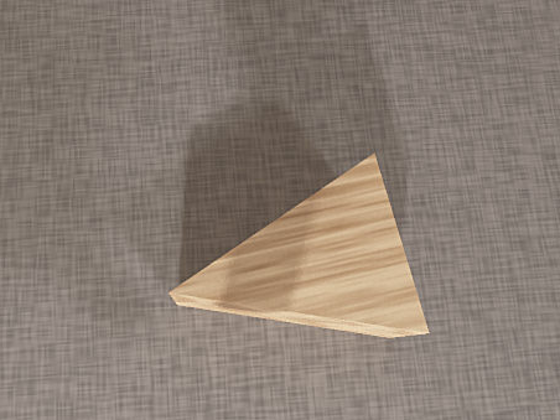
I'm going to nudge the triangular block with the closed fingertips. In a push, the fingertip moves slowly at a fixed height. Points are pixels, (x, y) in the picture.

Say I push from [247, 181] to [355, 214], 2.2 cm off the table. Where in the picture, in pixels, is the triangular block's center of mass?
[314, 267]

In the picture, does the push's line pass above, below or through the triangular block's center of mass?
Above it

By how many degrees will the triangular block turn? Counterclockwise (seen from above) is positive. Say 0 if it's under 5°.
-27
